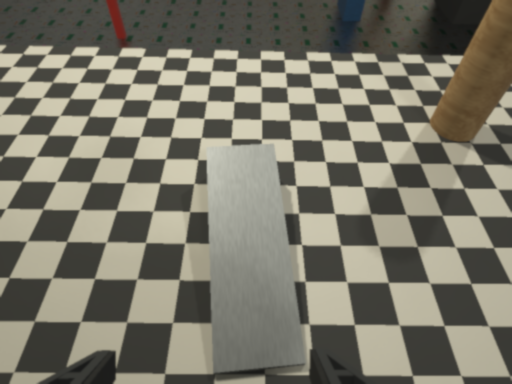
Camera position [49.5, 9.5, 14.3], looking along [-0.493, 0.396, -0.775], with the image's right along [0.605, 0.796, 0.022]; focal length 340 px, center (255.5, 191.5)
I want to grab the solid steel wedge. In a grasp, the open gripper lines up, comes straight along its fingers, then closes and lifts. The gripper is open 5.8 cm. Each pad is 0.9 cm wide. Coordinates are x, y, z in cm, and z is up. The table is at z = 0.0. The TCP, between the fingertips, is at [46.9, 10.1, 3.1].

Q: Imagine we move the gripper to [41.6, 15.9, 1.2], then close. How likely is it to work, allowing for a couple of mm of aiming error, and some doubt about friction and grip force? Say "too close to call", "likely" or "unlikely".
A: likely

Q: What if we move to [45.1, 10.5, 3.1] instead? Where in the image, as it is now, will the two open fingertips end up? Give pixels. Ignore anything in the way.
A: [104, 308] and [280, 307]

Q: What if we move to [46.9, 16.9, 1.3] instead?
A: [284, 267] and [421, 267]
